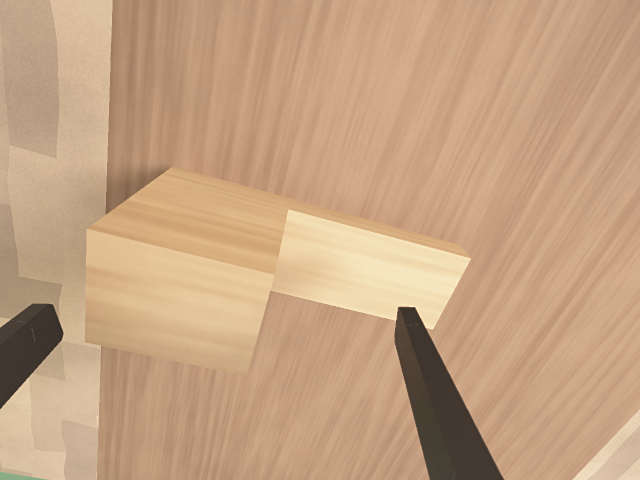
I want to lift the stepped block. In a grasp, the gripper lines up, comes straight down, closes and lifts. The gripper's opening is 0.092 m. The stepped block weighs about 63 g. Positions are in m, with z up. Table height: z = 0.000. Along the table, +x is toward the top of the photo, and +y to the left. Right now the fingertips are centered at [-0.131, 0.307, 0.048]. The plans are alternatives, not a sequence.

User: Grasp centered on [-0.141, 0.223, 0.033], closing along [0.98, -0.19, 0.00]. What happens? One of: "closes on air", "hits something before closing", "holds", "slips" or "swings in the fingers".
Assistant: closes on air

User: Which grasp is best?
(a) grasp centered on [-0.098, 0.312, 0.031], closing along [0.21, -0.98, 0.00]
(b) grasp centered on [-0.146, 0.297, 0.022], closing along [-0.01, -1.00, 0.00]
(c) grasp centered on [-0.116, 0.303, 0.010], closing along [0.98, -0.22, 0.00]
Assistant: (c)

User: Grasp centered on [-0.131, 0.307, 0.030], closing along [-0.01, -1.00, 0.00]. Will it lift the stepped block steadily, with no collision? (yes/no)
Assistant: yes

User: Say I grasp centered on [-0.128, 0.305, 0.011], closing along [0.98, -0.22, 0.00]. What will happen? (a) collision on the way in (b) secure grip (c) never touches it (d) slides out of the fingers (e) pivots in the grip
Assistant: b

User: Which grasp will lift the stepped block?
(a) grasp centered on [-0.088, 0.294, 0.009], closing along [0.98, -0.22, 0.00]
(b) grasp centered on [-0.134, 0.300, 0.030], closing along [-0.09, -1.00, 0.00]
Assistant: (b)

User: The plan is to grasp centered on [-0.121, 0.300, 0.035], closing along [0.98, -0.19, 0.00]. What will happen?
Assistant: It's held firmly, and lifts cleanly.

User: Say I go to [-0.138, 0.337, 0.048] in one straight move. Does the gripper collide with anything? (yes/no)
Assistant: no

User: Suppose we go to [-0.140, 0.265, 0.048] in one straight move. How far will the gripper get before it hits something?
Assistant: About 0.010 m

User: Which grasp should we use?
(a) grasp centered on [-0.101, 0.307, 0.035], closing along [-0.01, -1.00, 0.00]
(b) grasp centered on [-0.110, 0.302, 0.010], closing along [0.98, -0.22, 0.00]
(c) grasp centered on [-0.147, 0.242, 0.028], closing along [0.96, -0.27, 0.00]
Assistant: (b)
